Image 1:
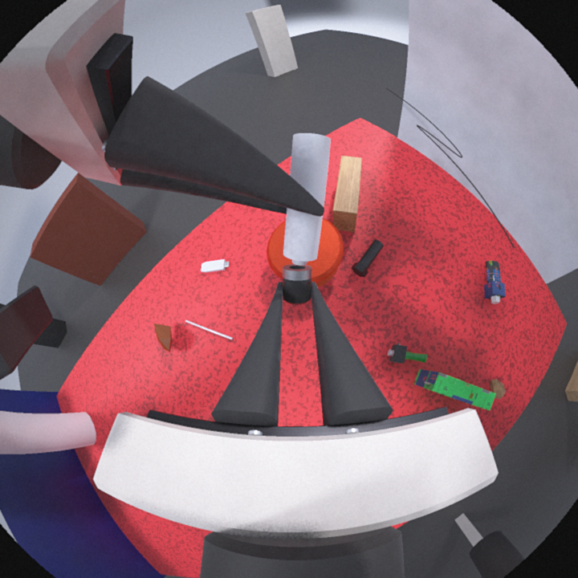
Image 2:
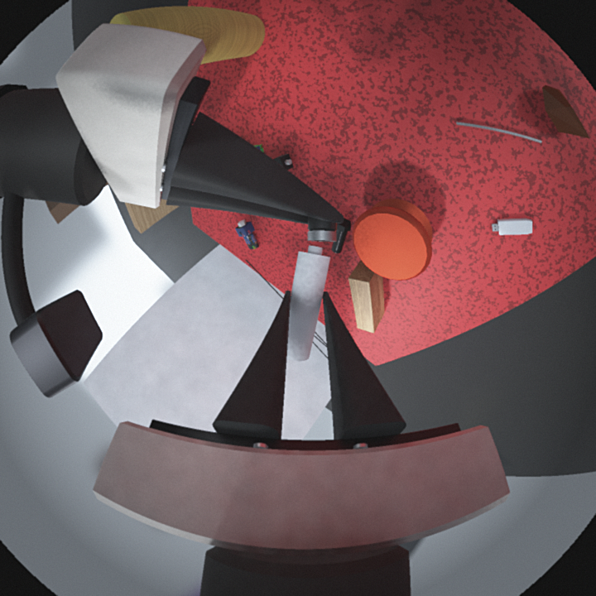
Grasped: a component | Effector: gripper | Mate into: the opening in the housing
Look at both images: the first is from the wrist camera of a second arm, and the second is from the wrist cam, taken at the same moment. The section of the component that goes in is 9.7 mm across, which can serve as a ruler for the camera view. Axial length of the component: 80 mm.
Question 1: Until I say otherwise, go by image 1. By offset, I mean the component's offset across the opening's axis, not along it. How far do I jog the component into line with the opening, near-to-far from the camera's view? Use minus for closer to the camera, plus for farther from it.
+4.3 mm
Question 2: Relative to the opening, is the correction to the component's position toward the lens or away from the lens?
Away from the lens
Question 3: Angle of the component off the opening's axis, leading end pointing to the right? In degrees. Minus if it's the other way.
-6
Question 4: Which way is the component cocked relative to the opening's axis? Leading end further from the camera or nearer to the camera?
Further
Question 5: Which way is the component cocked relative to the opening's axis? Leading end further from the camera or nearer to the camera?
Further
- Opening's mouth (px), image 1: (297, 267)
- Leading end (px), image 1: (299, 262)
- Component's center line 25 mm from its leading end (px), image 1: (303, 225)
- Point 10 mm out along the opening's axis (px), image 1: (297, 252)
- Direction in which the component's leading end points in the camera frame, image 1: [-0.07, 0.88, 0.47]
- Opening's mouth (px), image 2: (322, 240)
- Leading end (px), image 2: (315, 246)
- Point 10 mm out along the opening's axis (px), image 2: (321, 255)
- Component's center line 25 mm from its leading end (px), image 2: (309, 282)
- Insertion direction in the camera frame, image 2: [0.01, -0.98, -0.22]
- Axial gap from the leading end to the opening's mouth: 0.42 cm
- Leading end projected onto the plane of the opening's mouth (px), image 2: (315, 240)
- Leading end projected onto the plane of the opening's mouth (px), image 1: (299, 269)
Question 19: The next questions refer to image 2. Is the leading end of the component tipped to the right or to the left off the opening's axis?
Right
